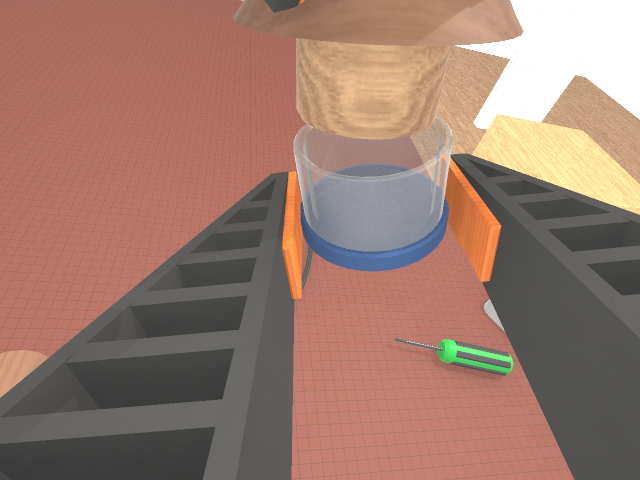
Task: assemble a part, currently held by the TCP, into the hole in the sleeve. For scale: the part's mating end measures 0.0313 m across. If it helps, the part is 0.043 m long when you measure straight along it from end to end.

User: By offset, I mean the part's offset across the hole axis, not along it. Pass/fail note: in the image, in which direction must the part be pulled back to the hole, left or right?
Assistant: Right
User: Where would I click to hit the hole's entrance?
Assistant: (370, 135)
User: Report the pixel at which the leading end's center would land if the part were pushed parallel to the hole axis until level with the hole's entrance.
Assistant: (365, 130)
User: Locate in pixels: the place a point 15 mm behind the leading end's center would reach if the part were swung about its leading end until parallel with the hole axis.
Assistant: (363, 44)
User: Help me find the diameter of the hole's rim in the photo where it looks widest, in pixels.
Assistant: 140 px
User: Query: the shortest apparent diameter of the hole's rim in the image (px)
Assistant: 69 px
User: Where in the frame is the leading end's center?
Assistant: (365, 114)
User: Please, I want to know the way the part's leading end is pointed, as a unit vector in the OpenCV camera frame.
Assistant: [-0.03, 0.80, 0.59]
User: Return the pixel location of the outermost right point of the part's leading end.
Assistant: (431, 118)
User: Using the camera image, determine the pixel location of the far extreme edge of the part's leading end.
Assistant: (364, 95)
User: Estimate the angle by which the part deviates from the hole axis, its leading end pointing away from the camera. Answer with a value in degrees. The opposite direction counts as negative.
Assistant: -8
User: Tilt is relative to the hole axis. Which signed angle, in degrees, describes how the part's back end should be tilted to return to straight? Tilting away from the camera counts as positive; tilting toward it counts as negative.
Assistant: -8°
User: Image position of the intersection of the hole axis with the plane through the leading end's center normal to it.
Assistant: (370, 118)
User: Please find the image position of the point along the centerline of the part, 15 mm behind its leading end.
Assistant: (372, 41)
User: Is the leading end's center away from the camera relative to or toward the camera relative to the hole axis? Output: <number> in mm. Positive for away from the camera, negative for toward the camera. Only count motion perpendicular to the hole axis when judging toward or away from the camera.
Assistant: 2.3
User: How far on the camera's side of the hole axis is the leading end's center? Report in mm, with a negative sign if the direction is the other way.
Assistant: -2.3
